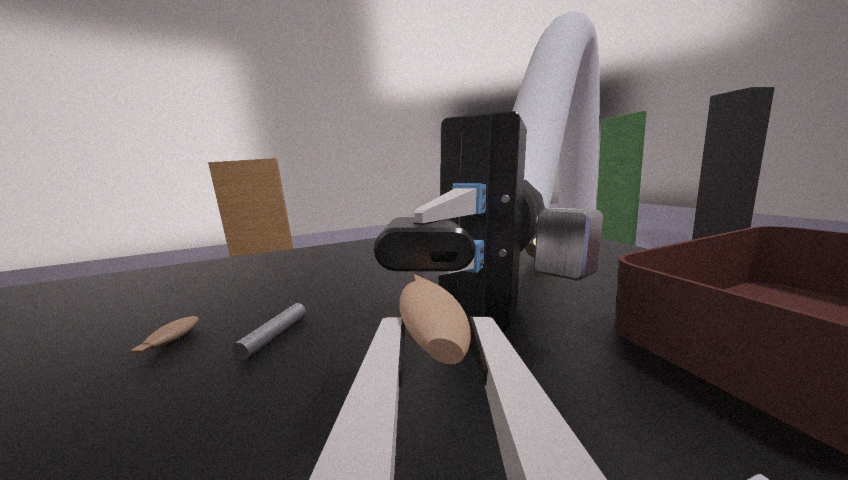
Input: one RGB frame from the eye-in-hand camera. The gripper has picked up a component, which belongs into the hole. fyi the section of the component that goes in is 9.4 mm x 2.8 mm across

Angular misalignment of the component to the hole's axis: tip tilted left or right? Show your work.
Tip at x=424, y=282
30 mm back along its center line: x=434, y=317
If it were straight, that would be at x=427, y=315
The difference has a component of 7.4 px right
At about 3.76 px/mm, that's 7.4 / 3.76 = 2.0 mm
Its rear end leans asin(2.0 / 30) = 4° that way, so its tip points left
Answer: left

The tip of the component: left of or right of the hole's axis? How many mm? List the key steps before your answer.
Tip at x=424, y=282, hole at x=443, y=256
Gap along the axis ≈ 0.5 mm
Pushed straight in, it lands at x=424, y=282
Its miss has a component of 19.2 px left
Scale that way ≈ 2.75 px/mm
Offset = 19.2 / 2.75 = 7.0 mm
Answer: left, 7.0 mm

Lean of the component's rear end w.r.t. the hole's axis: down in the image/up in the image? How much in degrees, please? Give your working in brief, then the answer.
Tip at x=424, y=282
30 mm back along its center line: x=434, y=317
If it were straight, that would be at x=427, y=315
The difference has a component of 1.7 px down in the image
At about 3.57 px/mm, that's 1.7 / 3.57 = 0.5 mm
Its rear end leans asin(0.5 / 30) = 1° that way, so its tip points up in the image
Answer: down, 1°

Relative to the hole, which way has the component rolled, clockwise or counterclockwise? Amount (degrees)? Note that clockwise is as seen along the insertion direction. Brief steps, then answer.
Across its tip, its midline runs from x=413, y=277 to x=434, y=287
Matched to the hole, that would run from x=412, y=282 to x=435, y=282
So it's rolled about 27° clockwise
Answer: clockwise, 27°

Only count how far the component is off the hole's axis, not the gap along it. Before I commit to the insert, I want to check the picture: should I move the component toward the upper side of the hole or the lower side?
Move it toward the upper side in the picture.

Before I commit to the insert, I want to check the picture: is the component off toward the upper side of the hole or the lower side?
It's off toward the lower side in the picture.
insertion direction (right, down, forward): [-0.03, -0.15, 0.99]
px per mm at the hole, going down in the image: 2.7
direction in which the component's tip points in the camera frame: [-0.09, -0.17, 0.98]
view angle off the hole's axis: 13°
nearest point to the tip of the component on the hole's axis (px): x=443, y=257
